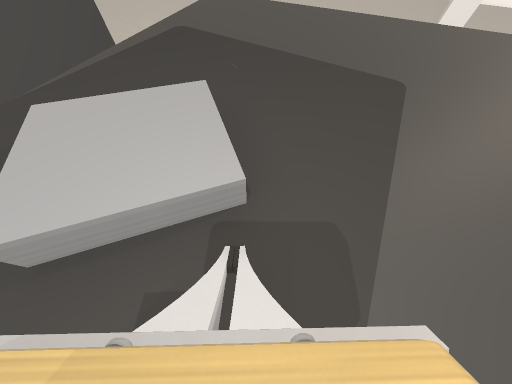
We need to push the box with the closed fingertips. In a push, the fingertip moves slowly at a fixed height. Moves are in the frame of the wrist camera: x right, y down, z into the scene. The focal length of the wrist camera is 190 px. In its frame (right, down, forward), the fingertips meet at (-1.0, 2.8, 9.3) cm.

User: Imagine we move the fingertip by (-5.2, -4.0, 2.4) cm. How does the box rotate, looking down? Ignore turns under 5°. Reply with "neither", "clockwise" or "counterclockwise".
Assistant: neither

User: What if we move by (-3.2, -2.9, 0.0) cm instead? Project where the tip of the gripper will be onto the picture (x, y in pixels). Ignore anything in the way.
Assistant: (169, 189)

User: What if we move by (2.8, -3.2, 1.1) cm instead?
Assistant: (288, 184)

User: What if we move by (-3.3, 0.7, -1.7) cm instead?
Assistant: (148, 279)
